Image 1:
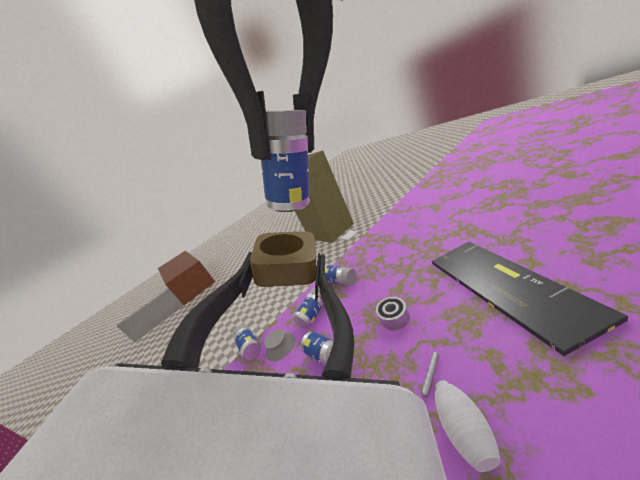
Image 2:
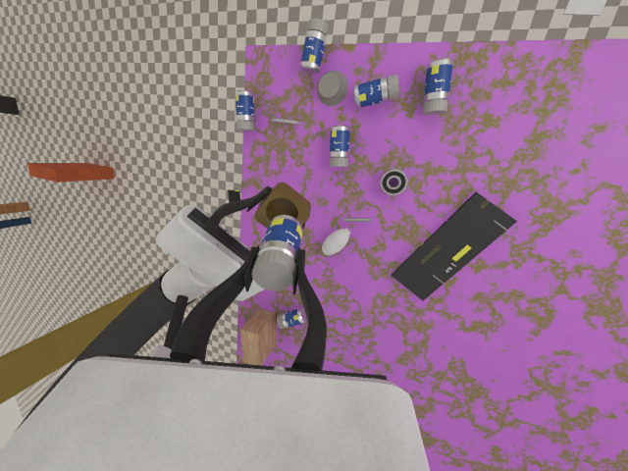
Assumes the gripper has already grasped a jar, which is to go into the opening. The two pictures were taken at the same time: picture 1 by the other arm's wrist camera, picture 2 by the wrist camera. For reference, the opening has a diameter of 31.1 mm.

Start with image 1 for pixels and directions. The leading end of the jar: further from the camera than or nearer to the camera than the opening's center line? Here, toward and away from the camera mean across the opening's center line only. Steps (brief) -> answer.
Image 1: leading end at (287, 204), opening at (281, 244)
Image 2: leading end at (285, 228), opening at (282, 212)
Let g be the gap along the axis, d the offset away from image 1's camera, and s the offset to the right in image 1
s ≈ 6.2 mm
In image 1 it looks 26.0 mm out along the axis: 0.88 g + 0.48 d - 0.01 s = 26.0
In image 2 it looks 11.8 mm out along the axis: 0.52 g - 0.81 d + 0.26 s = 11.8
Solving: g = 27.0 mm, d = 4.8 mm
Answer: further
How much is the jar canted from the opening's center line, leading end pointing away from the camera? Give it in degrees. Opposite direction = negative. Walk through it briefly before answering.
If it were straight, the jar would be seen about 70° from end-on
It's seen about 69° from end-on
Its tail end leans 70 - 69 = 1° nearer to the camera, so its leading end points further from the camera
Answer: 1
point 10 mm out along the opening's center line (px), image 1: (280, 231)
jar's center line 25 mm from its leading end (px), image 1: (285, 167)
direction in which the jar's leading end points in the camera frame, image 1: [0.01, 0.89, 0.46]
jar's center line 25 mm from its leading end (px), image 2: (280, 246)
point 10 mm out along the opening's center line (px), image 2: (280, 218)
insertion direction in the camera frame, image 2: [0.07, -0.55, 0.83]
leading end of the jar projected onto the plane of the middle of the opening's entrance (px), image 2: (290, 212)
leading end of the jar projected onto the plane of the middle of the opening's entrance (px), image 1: (290, 240)
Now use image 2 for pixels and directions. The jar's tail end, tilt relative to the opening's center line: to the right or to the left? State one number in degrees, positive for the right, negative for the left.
0
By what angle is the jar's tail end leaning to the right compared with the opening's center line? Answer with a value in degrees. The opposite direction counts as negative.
0
